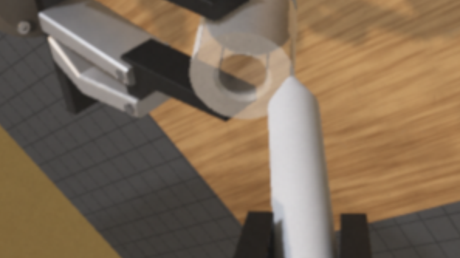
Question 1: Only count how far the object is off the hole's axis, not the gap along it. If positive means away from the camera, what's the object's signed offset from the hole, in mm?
-3.9 mm

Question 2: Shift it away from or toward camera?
Away

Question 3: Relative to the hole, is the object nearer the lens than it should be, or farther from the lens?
Nearer

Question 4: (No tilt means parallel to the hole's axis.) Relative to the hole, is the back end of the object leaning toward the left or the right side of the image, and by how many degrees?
Toward the right side, 4 degrees

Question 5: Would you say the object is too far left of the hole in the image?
No

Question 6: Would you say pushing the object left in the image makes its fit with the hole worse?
No

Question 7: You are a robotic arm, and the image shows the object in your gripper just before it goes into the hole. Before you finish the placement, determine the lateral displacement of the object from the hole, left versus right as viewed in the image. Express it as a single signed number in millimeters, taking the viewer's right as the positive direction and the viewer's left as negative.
+14.5 mm
